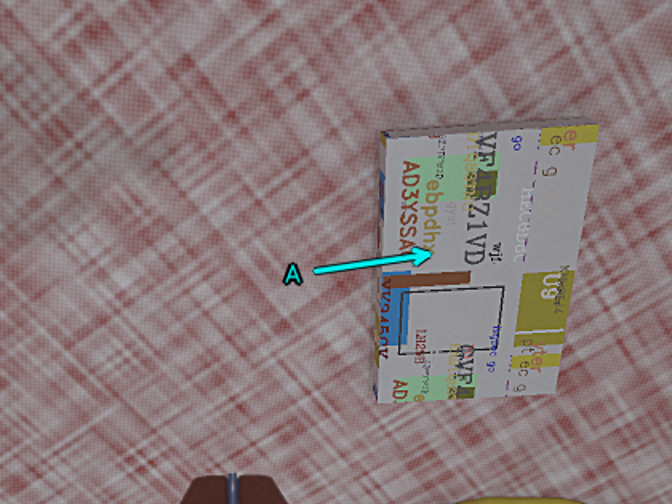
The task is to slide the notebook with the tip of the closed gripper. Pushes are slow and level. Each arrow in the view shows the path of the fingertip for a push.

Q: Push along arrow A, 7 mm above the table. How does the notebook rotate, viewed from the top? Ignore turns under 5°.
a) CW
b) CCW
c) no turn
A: a
